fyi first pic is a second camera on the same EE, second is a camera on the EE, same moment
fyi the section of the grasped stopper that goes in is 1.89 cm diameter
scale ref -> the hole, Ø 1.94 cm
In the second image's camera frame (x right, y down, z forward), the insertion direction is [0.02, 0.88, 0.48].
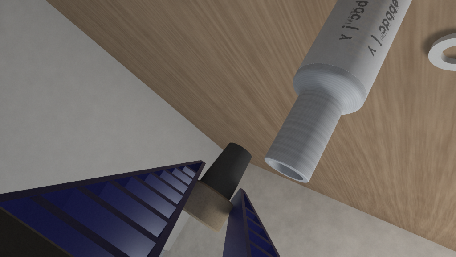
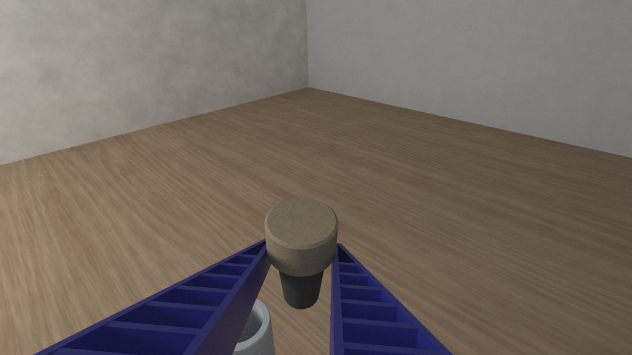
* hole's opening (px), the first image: x=285, y=170
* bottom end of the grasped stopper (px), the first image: x=240, y=150
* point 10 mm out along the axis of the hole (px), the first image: x=276, y=187
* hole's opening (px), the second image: x=238, y=321
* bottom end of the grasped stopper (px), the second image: x=301, y=293
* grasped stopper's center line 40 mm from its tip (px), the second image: x=301, y=226
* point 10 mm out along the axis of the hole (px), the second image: x=235, y=304
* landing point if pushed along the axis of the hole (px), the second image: x=301, y=295
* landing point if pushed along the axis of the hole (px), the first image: x=241, y=148
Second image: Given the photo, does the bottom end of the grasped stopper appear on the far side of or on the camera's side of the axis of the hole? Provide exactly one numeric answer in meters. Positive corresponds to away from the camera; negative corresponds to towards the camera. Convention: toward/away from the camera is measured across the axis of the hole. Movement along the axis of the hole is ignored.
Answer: 0.0069
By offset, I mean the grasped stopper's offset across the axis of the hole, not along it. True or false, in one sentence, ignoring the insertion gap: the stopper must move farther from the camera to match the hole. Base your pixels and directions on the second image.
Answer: False, it must not move farther from the camera.
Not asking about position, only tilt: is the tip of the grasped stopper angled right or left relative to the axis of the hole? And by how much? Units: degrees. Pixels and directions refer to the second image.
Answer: left, 1°
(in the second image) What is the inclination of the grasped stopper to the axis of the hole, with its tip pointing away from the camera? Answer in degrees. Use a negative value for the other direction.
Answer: 7
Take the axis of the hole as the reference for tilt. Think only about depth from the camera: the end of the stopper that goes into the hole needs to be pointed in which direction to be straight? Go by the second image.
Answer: Toward the camera
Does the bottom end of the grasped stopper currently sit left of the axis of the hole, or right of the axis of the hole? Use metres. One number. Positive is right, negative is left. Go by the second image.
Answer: 0.0270
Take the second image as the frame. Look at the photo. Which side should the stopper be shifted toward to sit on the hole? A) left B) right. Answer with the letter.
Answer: A
